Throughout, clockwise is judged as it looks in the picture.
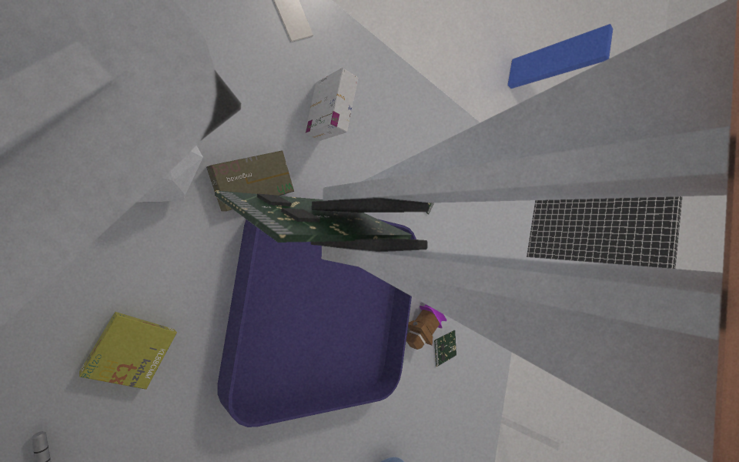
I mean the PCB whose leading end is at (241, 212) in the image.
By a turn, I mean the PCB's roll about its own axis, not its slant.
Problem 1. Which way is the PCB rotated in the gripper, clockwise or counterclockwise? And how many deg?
17° clockwise
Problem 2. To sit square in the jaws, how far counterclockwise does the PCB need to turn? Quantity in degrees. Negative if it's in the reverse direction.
+17
